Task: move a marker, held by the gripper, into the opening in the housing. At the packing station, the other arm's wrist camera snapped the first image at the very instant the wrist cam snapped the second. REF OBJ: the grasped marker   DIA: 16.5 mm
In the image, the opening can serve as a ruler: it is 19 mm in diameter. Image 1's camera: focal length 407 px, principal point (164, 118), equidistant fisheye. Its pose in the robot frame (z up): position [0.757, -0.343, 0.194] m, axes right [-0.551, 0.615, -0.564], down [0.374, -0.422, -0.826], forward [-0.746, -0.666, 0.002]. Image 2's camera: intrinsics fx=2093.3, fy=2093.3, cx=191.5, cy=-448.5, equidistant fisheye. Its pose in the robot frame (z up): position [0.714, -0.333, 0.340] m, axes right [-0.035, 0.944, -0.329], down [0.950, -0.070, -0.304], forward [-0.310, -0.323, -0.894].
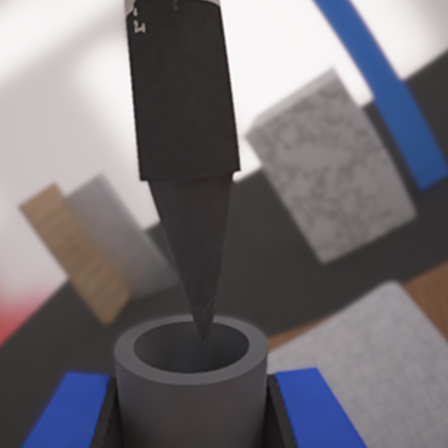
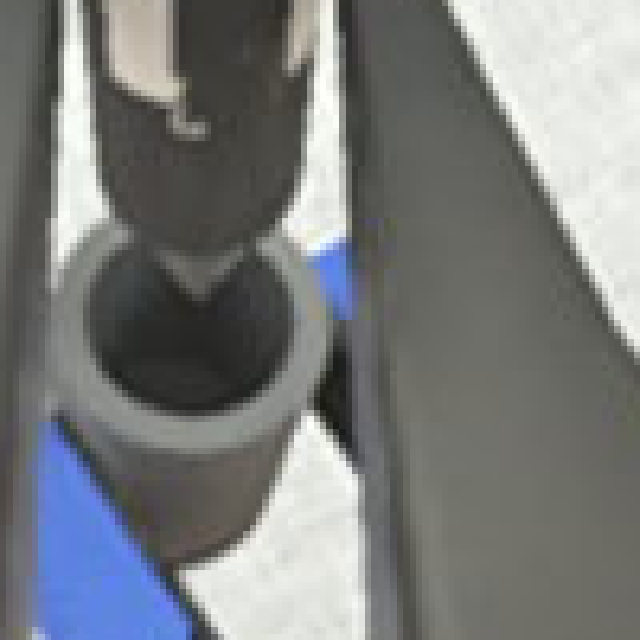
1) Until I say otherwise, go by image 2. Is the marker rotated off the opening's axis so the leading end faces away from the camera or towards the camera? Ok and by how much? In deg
Away, 1°

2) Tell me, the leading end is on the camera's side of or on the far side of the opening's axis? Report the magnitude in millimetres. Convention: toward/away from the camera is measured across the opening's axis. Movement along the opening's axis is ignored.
Far side, 2.9 mm

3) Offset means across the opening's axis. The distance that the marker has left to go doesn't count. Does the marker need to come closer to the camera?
Yes.

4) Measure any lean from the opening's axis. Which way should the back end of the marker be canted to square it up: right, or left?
It should be canted right.

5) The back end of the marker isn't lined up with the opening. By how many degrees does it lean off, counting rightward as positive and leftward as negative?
-4°
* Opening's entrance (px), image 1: (191, 344)
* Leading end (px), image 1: (205, 337)
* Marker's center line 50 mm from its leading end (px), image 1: (176, 40)
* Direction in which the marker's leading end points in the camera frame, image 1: [0.10, 0.99, -0.11]
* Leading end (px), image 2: (200, 289)
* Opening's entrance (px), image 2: (190, 319)
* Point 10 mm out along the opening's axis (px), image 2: (198, 278)
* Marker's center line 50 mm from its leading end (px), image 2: (200, 26)
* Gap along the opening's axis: 0.2 mm
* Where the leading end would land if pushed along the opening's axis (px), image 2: (199, 290)
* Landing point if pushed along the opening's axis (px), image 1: (205, 338)

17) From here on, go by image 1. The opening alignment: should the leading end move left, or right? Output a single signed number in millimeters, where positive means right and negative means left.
-2.3

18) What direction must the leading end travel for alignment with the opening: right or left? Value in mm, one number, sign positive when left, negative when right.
2.3
